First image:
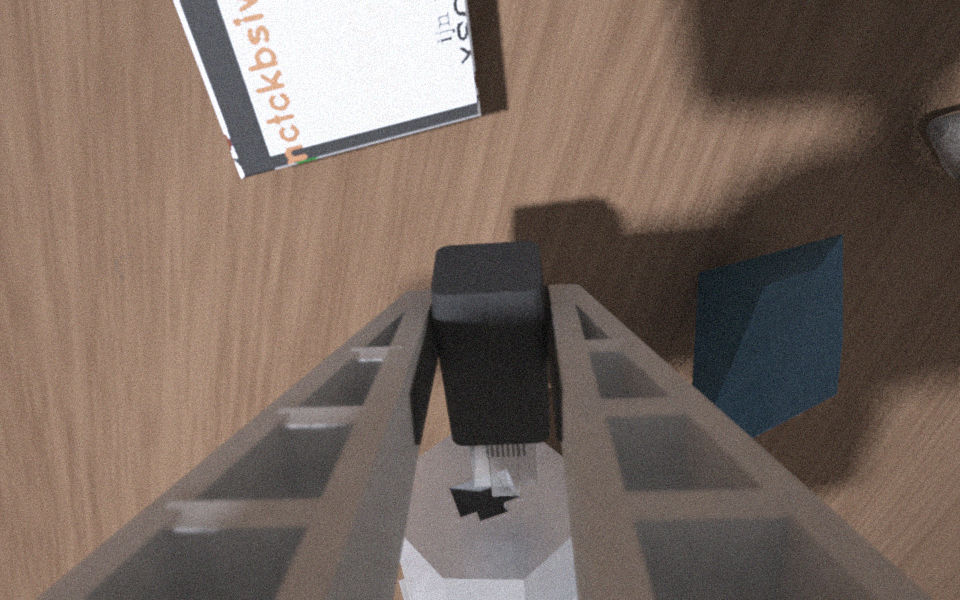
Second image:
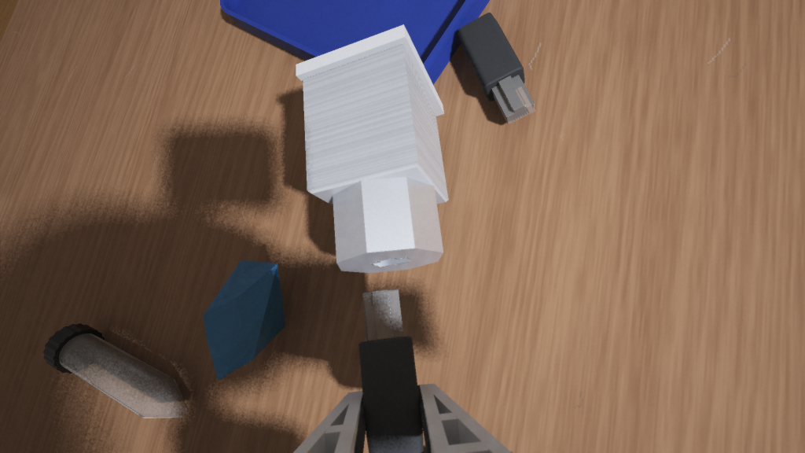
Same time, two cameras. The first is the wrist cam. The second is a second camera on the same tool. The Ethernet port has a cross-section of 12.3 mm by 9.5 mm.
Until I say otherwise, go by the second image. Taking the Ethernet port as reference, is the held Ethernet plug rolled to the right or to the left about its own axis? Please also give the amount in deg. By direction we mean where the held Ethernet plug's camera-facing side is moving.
right, 20.4°

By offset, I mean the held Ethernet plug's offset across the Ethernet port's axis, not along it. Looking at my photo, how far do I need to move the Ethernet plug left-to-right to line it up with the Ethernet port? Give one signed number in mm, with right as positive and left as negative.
+4.9 mm

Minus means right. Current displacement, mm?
4.9 mm

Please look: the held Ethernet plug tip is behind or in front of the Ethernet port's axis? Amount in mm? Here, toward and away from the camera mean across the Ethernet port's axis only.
in front, 2.8 mm

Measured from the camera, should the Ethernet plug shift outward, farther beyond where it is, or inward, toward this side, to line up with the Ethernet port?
Outward

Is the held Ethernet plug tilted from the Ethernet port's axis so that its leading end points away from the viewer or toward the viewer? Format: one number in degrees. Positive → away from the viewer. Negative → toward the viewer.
-1.1
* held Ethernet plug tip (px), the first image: (506, 472)
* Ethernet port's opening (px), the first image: (484, 492)
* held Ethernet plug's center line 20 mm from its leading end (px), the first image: (498, 396)
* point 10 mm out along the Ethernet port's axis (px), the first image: (480, 460)
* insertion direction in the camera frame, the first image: [0.07, 0.77, 0.63]
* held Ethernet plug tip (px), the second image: (380, 292)
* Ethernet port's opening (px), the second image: (392, 262)
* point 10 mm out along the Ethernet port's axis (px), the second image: (395, 291)
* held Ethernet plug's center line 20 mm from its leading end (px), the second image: (387, 355)
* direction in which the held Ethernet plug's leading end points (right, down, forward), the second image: [-0.12, -0.96, 0.27]
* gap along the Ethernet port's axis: 10.1 mm
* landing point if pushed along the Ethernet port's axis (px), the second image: (378, 262)
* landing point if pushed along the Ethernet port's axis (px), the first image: (508, 504)

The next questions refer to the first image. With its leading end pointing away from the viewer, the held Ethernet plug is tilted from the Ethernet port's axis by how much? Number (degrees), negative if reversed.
-1.2

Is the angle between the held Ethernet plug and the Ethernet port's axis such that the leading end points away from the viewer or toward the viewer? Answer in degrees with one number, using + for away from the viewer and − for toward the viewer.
-1.2
